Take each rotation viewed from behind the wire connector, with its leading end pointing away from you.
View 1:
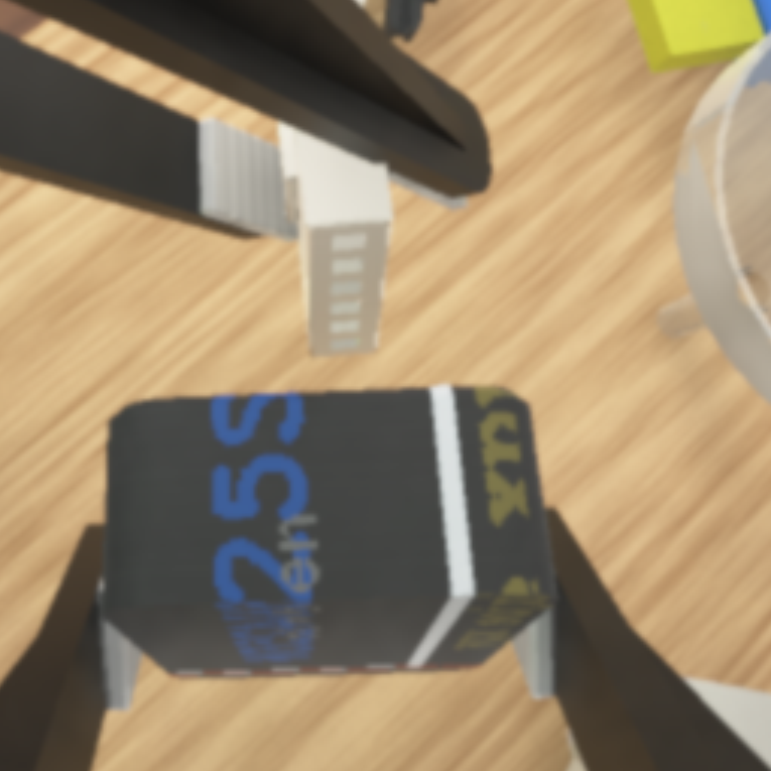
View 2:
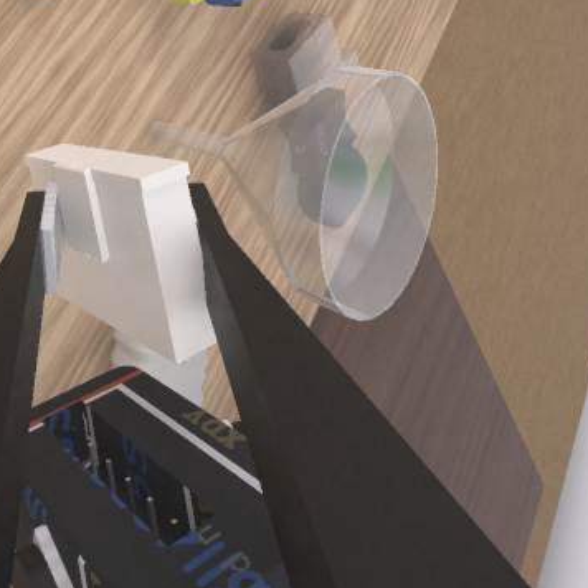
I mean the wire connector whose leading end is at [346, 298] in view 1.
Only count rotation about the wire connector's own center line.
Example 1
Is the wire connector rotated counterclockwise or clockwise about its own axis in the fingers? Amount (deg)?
32 degrees counterclockwise

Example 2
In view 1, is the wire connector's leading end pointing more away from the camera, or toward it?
toward

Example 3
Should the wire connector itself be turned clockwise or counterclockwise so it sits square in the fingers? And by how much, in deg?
32 degrees clockwise
